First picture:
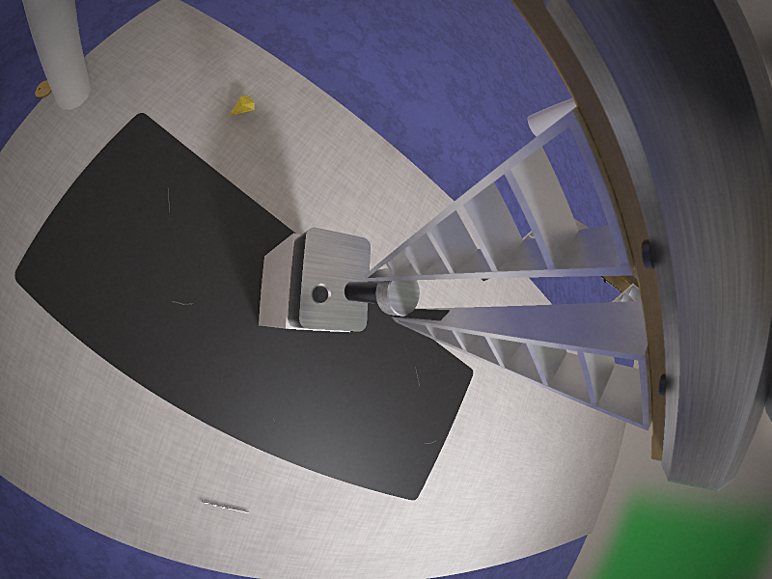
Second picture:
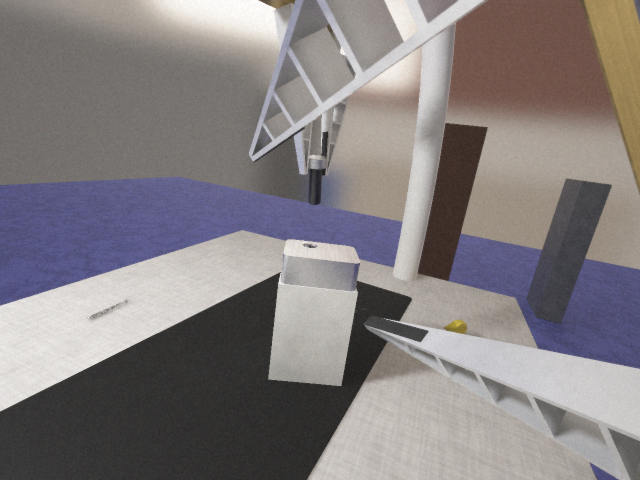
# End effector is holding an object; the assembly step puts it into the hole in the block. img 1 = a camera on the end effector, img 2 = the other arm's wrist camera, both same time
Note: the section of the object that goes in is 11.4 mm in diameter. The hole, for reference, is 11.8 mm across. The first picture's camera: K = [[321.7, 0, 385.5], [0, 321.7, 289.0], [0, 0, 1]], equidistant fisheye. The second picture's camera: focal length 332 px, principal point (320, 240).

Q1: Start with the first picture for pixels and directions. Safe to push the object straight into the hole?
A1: Not yet. Swing the object's rear end 7° up in the image and 6° closer to the camera, pivoting on its tip. Shift the object 1.3 mm up in the image and 0.8 mm closer to the camera. Then push it straight in.

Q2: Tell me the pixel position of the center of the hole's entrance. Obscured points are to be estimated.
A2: (321, 294)

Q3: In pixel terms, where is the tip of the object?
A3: (351, 291)

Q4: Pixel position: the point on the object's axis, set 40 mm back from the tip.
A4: (401, 293)

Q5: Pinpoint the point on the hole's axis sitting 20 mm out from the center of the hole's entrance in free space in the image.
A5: (333, 291)

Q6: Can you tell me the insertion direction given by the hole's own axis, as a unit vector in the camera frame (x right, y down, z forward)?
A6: [-0.56, 0.08, 0.82]

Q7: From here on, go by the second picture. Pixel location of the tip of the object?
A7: (314, 203)

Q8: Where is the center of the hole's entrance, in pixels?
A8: (310, 245)

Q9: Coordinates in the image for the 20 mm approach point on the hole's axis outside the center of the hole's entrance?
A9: (312, 225)

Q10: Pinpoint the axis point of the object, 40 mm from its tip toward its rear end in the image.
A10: (316, 159)

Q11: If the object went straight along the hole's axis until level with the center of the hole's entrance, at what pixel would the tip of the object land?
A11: (309, 245)

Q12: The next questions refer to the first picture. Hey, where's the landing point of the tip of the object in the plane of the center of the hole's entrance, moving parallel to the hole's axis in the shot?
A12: (322, 295)

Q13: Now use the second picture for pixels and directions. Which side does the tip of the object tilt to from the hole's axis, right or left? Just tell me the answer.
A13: Right

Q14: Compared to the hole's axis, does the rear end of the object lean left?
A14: Yes

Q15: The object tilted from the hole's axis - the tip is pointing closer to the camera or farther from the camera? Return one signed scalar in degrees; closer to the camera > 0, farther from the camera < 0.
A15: -8
